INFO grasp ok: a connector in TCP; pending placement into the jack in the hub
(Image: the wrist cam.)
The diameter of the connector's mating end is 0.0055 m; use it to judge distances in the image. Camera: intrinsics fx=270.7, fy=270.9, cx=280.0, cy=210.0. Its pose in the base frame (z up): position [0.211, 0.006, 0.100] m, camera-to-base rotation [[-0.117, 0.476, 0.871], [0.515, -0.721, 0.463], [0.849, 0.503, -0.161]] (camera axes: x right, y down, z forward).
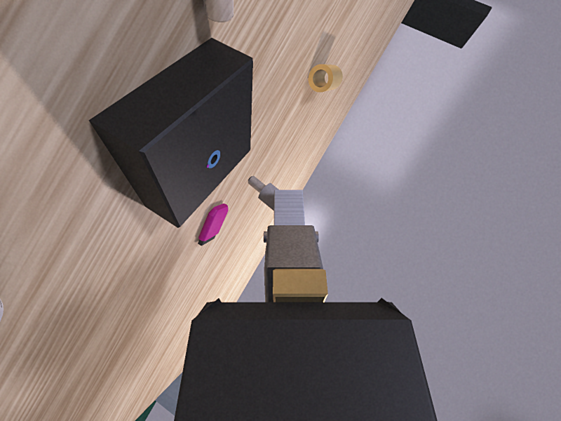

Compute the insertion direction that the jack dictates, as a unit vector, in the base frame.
[0.00, 0.00, -1.00]

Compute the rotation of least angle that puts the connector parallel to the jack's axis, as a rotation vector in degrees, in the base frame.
[-8, -2, 0]

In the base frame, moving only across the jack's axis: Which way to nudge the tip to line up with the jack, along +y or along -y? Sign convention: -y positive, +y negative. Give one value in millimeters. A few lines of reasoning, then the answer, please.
Move down in the image ≈ 0.7 mm, along [0.51, -0.86, 0.00]
Move farther from the camera ≈ 1.0 mm, along [0.86, 0.51, 0.00]
y: 0.7 × -0.86 + 1.0 × 0.51 = -0.1 mm
Answer: 0.1

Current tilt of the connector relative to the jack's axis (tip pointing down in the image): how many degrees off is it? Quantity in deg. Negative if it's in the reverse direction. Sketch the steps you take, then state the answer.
Tip at [250, 178]
10 mm back along its center line: [263, 189]
If it were straight, that would be at [265, 187]
The difference has a component of 2.6 px down in the image
At about 1.81 px/mm, that's 2.6 / 1.81 = 1.4 mm
Its back end leans asin(1.4 / 10) = 8° that way, so its tip points up in the image
Answer: -8

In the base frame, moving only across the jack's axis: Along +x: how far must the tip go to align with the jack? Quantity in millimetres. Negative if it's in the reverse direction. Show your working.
Move down in the image ≈ 0.7 mm, along [0.51, -0.86, 0.00]
Move farther from the camera ≈ 1.0 mm, along [0.86, 0.51, 0.00]
x: 0.7 × 0.51 + 1.0 × 0.86 = 1.2 mm
Answer: 1.2

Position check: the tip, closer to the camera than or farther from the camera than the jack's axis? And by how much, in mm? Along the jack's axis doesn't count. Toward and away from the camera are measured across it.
Closer, 1.0 mm

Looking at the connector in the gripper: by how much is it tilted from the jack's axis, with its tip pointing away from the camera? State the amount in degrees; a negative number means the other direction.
2
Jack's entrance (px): [214, 159]
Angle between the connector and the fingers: 52°
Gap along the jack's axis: 25.0 mm
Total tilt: 9°
